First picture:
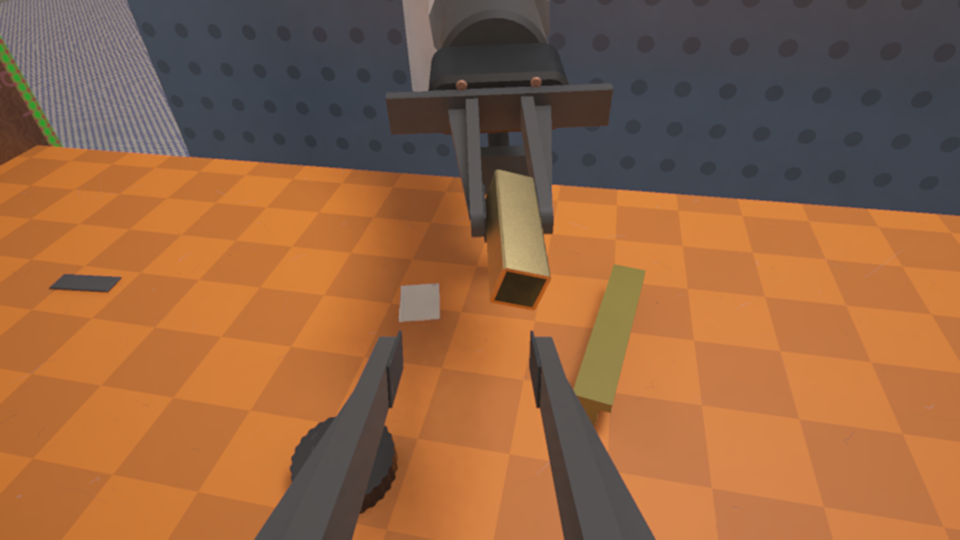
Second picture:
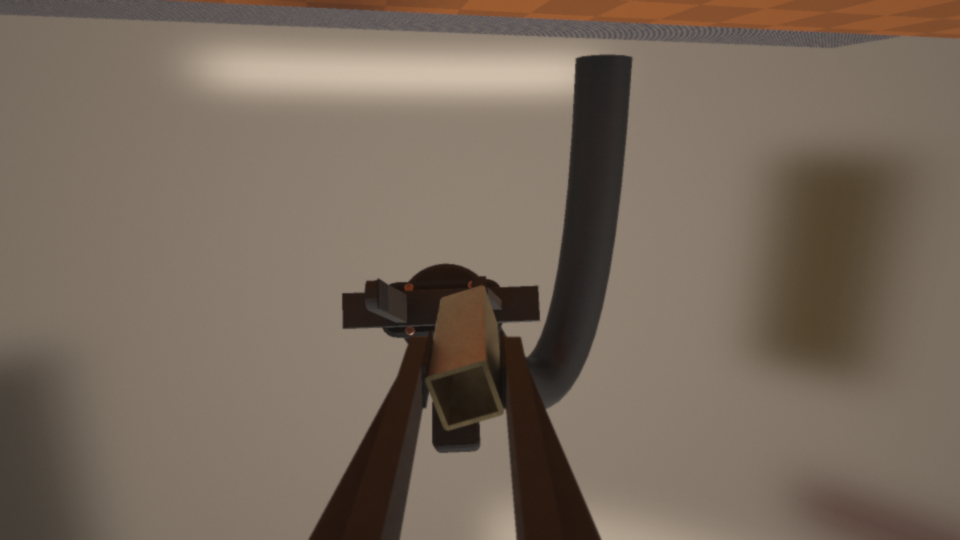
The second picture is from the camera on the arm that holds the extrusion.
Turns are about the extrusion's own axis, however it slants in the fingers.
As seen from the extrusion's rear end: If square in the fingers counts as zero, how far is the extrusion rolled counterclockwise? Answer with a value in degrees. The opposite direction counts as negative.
18
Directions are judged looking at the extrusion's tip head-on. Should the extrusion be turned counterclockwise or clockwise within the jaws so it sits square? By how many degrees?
counterclockwise, 18 degrees
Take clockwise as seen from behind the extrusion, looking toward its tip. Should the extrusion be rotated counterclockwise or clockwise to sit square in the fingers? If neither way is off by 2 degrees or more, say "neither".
clockwise
